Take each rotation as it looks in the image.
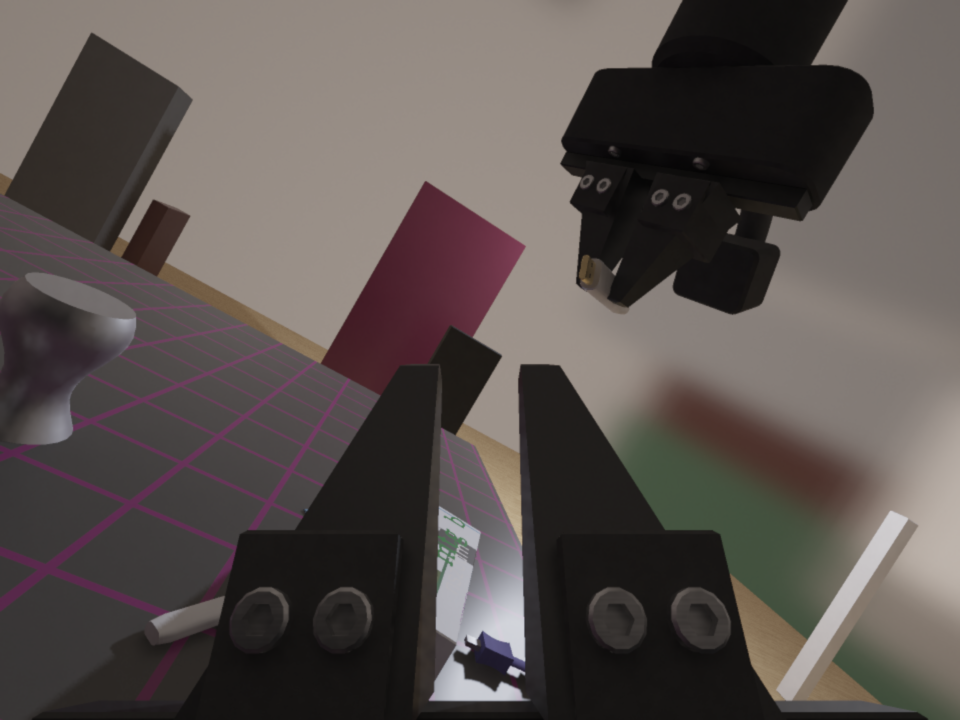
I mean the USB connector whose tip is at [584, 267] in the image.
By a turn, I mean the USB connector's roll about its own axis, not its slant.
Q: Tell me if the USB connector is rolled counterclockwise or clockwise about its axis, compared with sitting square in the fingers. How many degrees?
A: Counterclockwise, 20°
